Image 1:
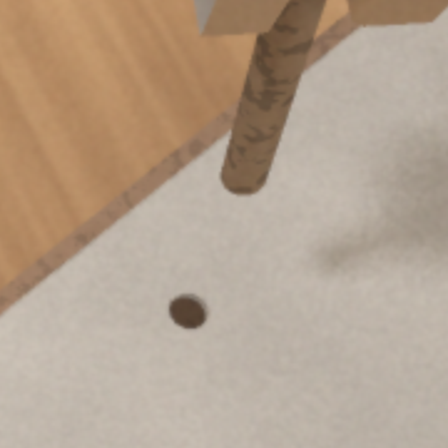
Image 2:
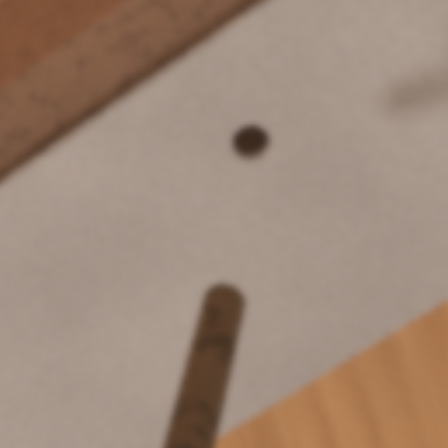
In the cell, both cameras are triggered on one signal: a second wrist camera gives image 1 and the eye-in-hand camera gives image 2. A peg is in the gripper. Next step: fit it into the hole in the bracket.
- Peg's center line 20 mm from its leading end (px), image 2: (194, 424)
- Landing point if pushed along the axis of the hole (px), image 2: (205, 144)
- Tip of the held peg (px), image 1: (243, 176)
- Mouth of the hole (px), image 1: (189, 310)
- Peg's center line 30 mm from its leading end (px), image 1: (295, 3)
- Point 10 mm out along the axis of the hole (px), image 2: (258, 180)
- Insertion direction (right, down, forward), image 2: [0.02, -0.38, 0.92]
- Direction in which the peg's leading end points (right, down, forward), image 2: [0.21, -0.37, 0.90]
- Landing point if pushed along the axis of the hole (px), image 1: (143, 314)
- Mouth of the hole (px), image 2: (251, 143)
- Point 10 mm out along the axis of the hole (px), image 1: (216, 277)
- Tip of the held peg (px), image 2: (224, 302)
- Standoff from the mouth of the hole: 36.0 mm
